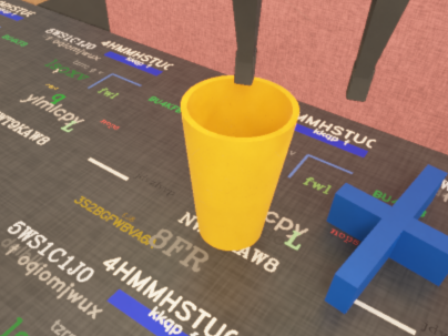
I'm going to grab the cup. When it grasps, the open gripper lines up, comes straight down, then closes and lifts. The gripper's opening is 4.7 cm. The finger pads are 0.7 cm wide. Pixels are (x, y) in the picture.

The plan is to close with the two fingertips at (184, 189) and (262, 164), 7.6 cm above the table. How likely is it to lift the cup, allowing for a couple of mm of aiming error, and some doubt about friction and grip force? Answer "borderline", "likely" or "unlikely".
unlikely
